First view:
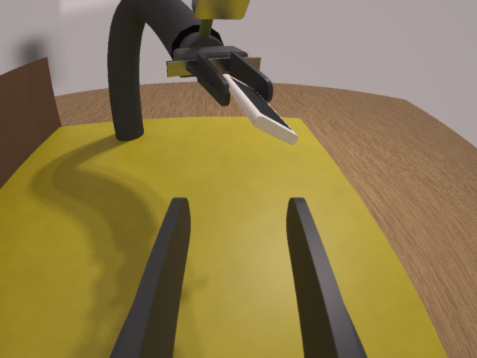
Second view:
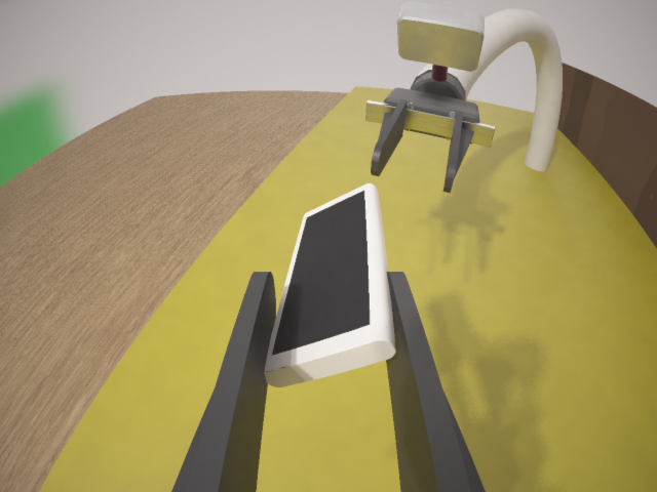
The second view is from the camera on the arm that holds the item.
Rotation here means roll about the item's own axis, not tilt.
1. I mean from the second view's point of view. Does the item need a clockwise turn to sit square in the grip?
yes

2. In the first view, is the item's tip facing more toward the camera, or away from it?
toward

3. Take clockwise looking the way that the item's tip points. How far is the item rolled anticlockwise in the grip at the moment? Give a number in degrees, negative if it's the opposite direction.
30
